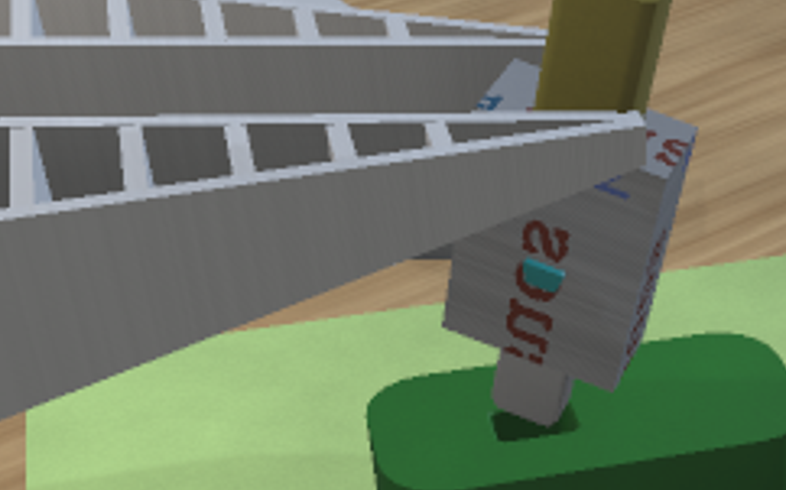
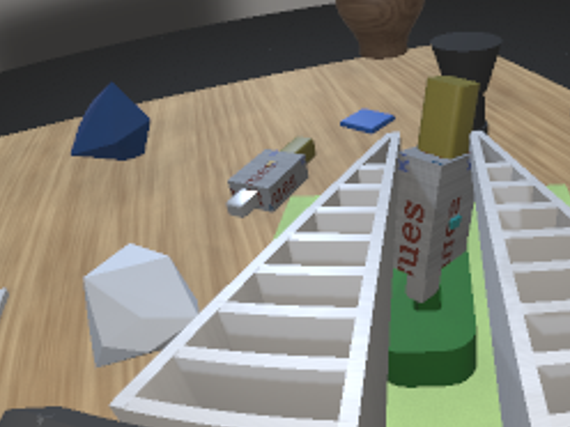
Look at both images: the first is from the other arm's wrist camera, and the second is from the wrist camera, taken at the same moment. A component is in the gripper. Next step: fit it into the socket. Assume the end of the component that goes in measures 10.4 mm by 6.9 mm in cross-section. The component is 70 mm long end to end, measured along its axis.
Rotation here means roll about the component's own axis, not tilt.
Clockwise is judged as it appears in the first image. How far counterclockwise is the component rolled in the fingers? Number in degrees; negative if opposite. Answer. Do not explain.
-31

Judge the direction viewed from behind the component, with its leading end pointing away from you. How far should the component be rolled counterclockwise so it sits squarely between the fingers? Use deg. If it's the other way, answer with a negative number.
31
